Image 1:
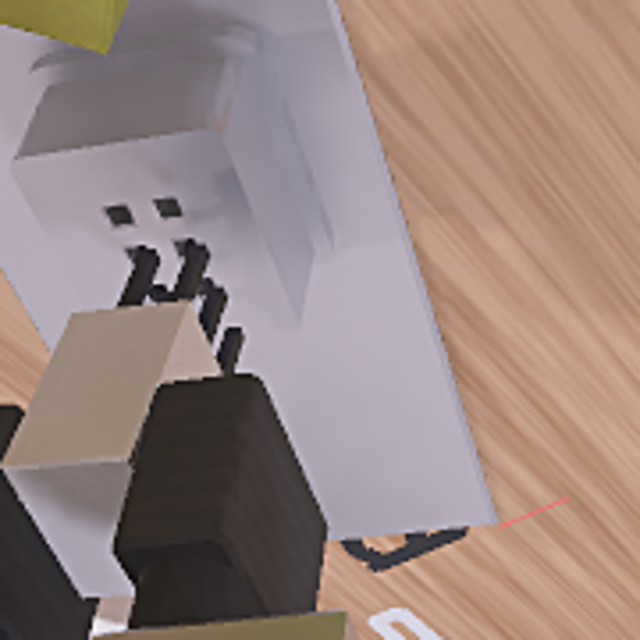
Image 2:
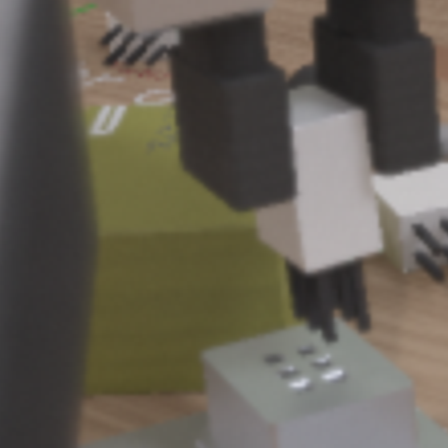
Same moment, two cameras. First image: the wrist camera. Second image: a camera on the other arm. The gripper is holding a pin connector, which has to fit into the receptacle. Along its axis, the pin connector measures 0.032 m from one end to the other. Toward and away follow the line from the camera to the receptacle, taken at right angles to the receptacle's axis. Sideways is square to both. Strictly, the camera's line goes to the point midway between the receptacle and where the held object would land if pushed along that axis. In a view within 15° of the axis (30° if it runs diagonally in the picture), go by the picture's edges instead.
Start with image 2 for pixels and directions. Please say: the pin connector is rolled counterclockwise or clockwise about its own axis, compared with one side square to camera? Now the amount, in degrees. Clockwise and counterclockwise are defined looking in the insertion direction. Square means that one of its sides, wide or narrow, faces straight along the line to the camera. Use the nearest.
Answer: counterclockwise, 21.0 degrees
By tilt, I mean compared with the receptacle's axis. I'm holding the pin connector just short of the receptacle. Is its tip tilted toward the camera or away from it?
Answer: Toward the camera.
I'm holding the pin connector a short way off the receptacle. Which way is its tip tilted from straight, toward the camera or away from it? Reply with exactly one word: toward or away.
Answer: toward
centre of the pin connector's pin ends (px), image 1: (194,295)
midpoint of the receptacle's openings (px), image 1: (162,253)
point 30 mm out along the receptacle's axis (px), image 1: (94,475)
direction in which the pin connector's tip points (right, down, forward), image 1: [0.08, -0.71, 0.70]
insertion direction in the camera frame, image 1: [0.03, -0.74, 0.67]
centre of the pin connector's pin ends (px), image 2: (332,324)
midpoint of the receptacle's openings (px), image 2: (305,368)
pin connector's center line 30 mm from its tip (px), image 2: (300,116)
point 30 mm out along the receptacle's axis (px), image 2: (286,164)
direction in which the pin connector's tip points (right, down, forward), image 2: [0.14, 0.92, 0.36]
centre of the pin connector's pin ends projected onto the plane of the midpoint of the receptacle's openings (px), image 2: (335,363)
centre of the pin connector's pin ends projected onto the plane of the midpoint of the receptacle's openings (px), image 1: (204,256)
